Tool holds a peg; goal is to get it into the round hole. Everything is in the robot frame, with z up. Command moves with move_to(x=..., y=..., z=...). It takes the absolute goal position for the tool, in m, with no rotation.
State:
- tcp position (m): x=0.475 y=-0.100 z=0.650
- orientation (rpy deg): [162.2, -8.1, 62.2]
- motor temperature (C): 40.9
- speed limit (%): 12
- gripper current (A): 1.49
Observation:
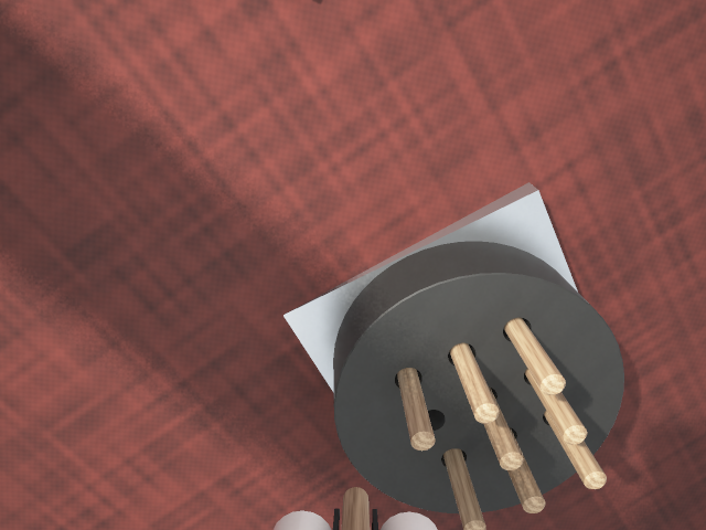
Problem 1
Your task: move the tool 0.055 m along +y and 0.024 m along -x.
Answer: move_to(x=0.451, y=-0.045, z=0.650)
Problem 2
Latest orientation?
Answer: [162.2, -8.1, 62.2]
